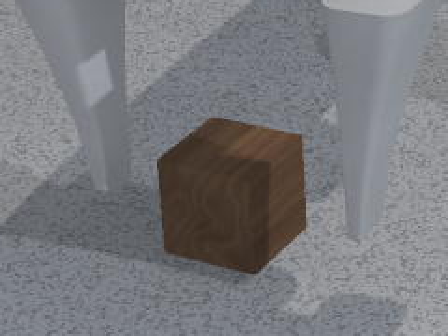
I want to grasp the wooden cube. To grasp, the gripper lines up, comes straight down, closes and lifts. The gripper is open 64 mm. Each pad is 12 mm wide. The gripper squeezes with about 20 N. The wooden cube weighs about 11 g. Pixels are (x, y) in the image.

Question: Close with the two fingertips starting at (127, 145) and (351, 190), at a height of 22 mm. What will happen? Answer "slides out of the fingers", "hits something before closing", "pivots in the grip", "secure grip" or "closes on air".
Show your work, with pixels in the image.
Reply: Way in: clear.
The fingers overlap it by 5 mm from their tips.
Width at the pads: 26 mm
Once gripped, the pads press on it head-on.
Weight: about 11 g
Center of mass: (233, 194), 1 mm horizontally from the middle of where it's gripped
The pads can hold that.
Answer: secure grip
